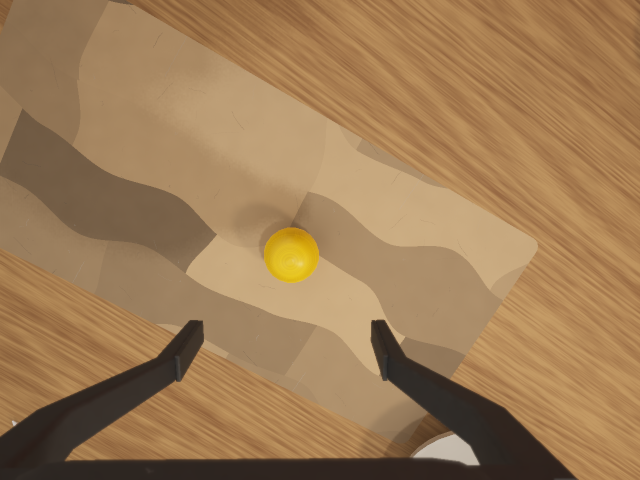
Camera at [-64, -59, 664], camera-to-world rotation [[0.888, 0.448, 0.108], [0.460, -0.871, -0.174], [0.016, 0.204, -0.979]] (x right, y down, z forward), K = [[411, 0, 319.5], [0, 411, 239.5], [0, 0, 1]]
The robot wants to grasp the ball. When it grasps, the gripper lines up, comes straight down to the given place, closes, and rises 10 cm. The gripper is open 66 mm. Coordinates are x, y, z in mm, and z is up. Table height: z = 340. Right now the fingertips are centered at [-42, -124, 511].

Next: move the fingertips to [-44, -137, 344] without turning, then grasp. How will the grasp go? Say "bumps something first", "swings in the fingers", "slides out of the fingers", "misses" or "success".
success

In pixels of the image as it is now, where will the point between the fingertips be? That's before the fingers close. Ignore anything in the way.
[290, 255]

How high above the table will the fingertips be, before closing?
4 mm
